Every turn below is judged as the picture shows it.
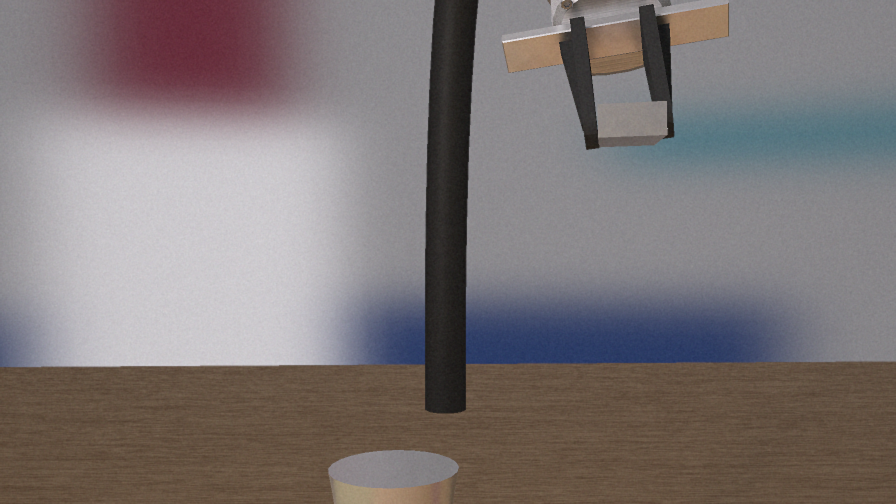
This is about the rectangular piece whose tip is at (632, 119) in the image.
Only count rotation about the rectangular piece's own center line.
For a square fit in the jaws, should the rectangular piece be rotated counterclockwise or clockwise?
Counterclockwise

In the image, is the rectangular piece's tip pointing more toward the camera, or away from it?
Toward
